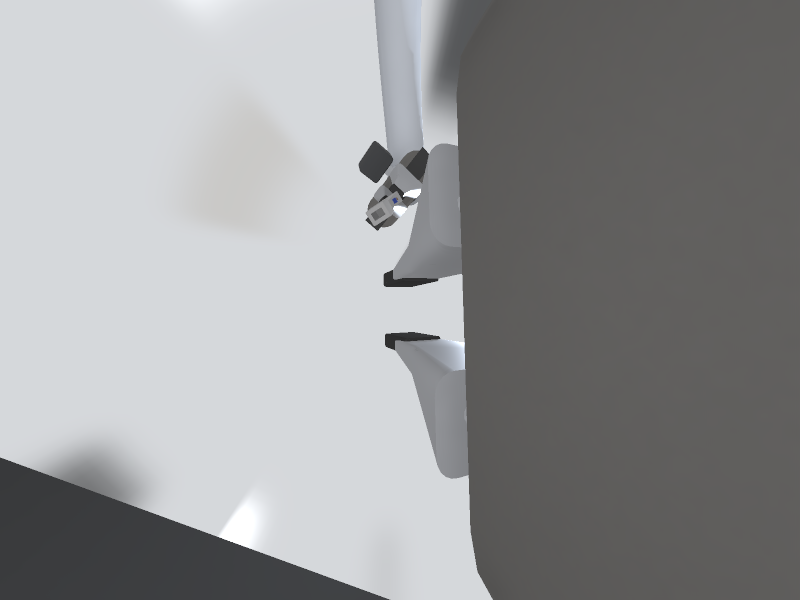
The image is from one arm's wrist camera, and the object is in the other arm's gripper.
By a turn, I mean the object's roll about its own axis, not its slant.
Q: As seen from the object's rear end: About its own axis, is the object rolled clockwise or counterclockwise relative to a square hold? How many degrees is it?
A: 17° counterclockwise
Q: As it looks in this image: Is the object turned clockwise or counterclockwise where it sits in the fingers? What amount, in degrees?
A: 17° clockwise
